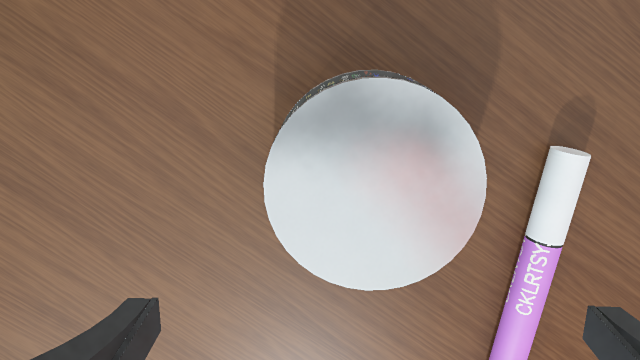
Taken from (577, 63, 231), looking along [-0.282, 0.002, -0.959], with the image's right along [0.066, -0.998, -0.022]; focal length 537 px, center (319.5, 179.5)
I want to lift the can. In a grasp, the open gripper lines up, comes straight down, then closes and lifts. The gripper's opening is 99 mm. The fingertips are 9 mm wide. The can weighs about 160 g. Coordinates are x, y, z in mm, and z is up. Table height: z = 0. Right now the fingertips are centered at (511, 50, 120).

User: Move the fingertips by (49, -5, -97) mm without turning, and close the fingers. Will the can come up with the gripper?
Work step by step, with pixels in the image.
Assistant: Open fingertips: (249, 69) and (510, 72)
Their height above the table: 23 mm
Way in: clear.
The fingers overlap it by 12 mm from their tips.
They only catch its edge, so the first finger pushes it aside.
Answer: No.

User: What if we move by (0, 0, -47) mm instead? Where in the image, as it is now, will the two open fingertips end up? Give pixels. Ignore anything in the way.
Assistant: (205, 235) and (517, 240)

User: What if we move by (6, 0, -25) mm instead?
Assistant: (187, 247) and (547, 253)

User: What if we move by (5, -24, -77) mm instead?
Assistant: (287, 197) and (556, 201)

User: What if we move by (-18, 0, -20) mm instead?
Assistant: (183, 331) and (538, 338)
